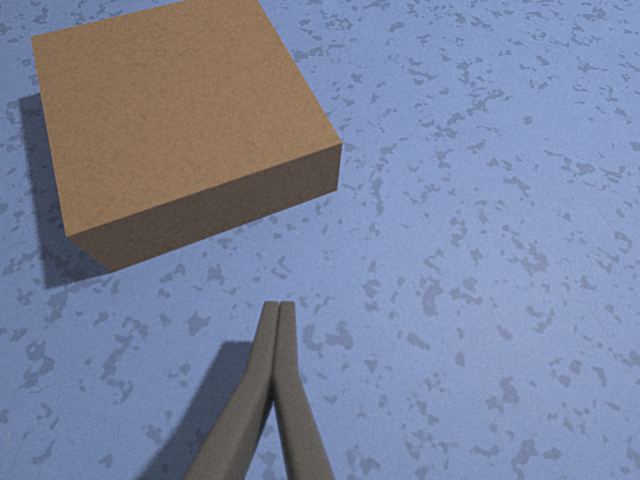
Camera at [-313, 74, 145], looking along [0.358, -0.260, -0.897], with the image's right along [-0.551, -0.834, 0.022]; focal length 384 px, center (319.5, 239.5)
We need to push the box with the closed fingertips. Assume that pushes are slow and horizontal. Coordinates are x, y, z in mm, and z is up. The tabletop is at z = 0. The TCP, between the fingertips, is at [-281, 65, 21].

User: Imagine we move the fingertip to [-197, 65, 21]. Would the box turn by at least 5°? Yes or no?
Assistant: Yes
